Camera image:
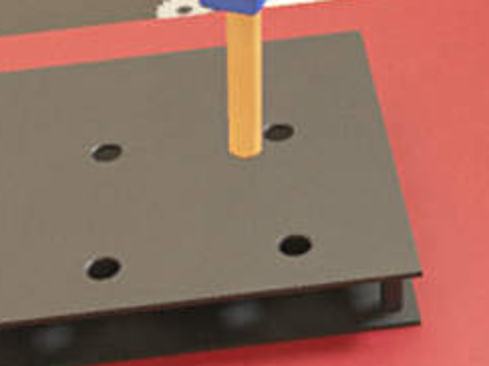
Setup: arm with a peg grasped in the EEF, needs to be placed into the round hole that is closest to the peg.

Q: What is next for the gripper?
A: Swing the peg's top 6 degrees to the left and 4 degrees nearer to the camera, pivoting on its tip. Shift the peg 7.4 mm to the right and 11.1 mm further from the camera. Then guide it straight in.

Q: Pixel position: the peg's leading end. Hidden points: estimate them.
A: (245, 152)

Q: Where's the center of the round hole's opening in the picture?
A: (294, 244)

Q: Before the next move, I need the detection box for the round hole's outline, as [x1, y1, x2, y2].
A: [278, 233, 311, 255]

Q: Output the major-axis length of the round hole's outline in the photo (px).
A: 33 px

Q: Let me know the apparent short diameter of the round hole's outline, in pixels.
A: 22 px

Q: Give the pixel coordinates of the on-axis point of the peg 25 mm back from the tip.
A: (243, 17)

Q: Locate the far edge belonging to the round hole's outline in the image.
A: (293, 233)

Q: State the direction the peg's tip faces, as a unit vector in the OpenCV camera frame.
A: [-0.03, 0.71, 0.70]

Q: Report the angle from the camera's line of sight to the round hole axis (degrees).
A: 49 degrees

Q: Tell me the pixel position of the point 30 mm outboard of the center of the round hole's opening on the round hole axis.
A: (282, 122)

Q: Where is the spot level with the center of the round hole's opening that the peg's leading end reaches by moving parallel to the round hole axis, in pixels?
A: (263, 284)
